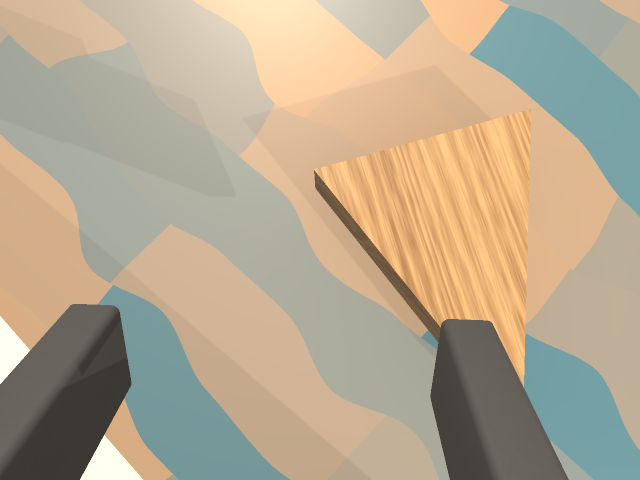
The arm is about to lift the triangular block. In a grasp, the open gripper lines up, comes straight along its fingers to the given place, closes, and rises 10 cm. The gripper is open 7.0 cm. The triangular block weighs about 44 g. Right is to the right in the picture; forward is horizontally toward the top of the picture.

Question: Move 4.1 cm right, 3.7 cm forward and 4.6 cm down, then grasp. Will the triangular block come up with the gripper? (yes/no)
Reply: yes

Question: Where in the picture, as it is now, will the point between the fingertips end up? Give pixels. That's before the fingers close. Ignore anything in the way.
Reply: (418, 231)

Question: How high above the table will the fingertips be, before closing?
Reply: 1.3 cm
